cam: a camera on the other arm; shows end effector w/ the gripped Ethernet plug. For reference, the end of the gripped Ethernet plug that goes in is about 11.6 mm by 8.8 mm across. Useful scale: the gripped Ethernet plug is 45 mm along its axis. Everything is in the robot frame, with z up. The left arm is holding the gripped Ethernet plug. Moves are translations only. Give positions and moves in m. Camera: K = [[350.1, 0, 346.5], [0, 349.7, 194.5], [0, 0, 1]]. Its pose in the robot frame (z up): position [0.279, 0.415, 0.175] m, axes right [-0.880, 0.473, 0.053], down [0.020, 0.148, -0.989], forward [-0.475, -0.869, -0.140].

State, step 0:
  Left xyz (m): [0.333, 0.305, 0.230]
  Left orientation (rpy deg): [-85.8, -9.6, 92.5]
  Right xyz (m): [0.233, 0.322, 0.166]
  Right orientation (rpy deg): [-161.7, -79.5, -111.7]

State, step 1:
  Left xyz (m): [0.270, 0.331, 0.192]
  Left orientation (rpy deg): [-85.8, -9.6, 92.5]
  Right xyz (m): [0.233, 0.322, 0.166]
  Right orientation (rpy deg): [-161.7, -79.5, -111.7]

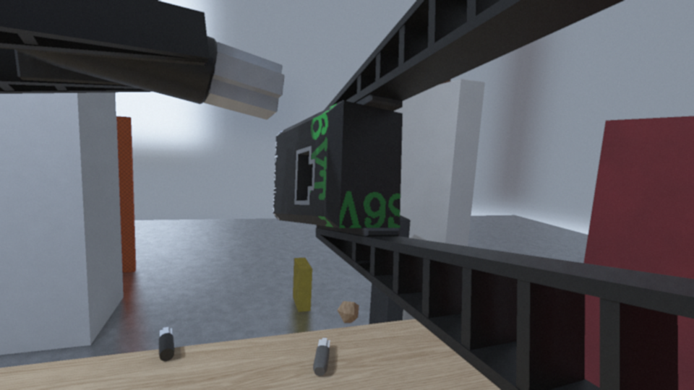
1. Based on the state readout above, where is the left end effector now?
[0.270, 0.331, 0.192]

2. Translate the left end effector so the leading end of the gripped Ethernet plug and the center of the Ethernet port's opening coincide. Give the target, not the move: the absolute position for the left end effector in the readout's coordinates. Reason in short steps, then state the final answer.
Now at [0.270, 0.331, 0.192]
Move by [-0.006, 0.004, -0.019]
x: 0.270 - 0.006 = 0.264
y: 0.331 + 0.004 = 0.335
z: 0.192 - 0.019 = 0.173
=> [0.264, 0.335, 0.173]

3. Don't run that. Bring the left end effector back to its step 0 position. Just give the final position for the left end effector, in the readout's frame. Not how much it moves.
[0.333, 0.305, 0.230]
